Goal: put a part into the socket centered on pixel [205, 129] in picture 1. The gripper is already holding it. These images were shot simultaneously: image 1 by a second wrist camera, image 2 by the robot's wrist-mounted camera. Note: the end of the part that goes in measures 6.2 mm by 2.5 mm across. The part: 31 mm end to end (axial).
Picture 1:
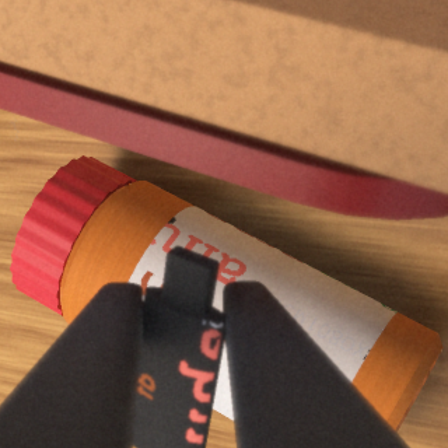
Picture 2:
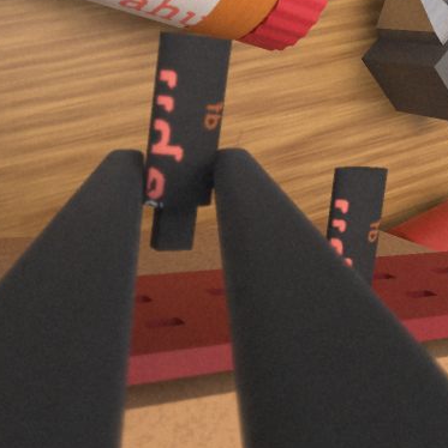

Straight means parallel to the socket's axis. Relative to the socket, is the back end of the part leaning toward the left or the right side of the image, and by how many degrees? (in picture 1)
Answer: Toward the left side, 2 degrees

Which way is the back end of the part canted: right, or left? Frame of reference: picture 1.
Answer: It's canted left.

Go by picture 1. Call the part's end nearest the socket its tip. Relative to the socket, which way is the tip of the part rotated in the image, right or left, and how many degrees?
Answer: Right, 2 degrees

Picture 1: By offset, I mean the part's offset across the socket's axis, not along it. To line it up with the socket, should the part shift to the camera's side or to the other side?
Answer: the other side

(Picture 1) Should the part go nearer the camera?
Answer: No

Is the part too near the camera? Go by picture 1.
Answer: Yes
